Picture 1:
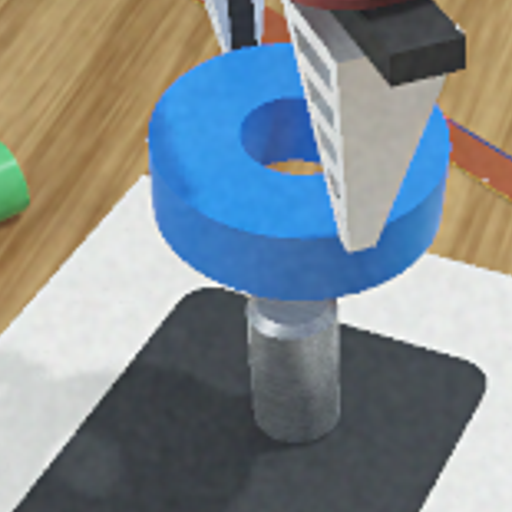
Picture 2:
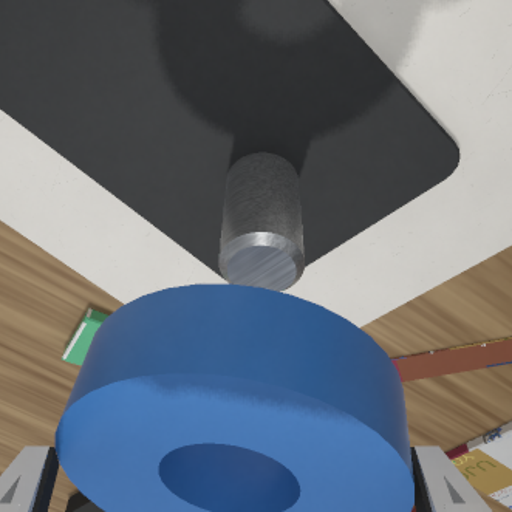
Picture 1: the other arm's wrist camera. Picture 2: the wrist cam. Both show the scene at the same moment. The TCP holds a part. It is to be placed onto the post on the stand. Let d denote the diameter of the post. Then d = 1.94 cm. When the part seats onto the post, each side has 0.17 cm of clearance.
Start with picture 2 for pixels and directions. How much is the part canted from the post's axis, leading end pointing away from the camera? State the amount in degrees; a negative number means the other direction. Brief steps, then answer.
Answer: If it were straight, the part would be seen about 56° from end-on
It's seen about 58° from end-on
Its back end leans 58 - 56 = 2° away from the camera, so its leading end points toward the camera
Final answer: -2

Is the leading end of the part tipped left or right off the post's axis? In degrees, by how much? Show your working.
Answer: Leading end at [241, 391]
10 mm back along its center line: [233, 445]
If it were straight, that would be at [238, 445]
The difference has a component of 5.4 px left
At about 6.01 px/mm, that's 5.4 / 6.01 = 0.9 mm
Its back end leans asin(0.9 / 10) = 5° that way, so its leading end points right
Final answer: right, 5°

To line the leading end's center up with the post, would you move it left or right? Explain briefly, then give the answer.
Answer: Leading end at [241, 391], post at [261, 271]
Gap along the axis ≈ 28.9 mm
Pushed straight on, it lands at [245, 273]
Its miss has a component of 15.6 px left
Scale that way ≈ 4.5 px/mm
Offset = 15.6 / 4.5 = 3.5 mm
Final answer: right
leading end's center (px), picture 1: [297, 198]
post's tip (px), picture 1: [291, 300]
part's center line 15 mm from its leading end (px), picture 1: [299, 138]
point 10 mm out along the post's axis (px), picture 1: [290, 264]
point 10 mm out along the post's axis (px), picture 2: [261, 306]
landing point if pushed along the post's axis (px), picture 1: [302, 309]

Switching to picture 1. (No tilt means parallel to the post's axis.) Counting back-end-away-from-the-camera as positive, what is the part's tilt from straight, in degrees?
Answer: -4 degrees
